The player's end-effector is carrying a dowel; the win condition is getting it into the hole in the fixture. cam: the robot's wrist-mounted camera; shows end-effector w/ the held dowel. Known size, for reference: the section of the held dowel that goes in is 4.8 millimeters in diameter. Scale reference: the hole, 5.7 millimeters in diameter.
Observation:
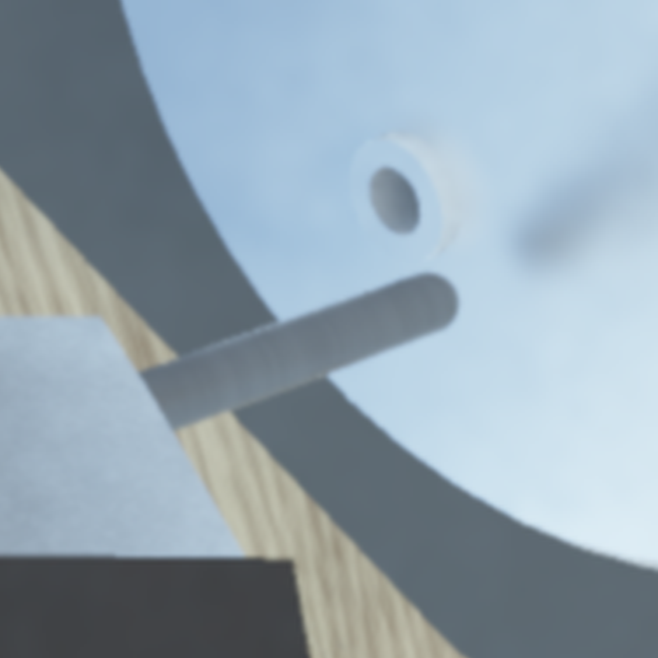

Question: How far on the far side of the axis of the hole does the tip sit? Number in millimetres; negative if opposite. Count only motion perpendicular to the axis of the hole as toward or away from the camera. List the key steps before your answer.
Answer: Tip at x=451, y=294, hole at x=394, y=201
Gap along the axis ≈ 2.3 mm
Pushed straight in, it lands at x=472, y=284
Its miss has a component of 34.1 px closer to the camera
Scale that way ≈ 8.33 px/mm
Offset = 34.1 / 8.33 = 4.1 mm
So: -4.1
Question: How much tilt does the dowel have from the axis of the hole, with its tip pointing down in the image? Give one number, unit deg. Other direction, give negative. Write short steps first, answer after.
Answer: Tip at x=451, y=294
20 mm back along its center line: x=235, y=373
If it were straight, that would be at x=249, y=391
The difference has a component of 22.2 px up in the image
At about 14.21 px/mm, that's 22.2 / 14.21 = 1.6 mm
Its tail end leans asin(1.6 / 20) = 5° that way, so its tip points down in the image
So: 5
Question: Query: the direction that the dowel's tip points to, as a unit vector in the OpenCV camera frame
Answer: [0.87, -0.26, 0.41]
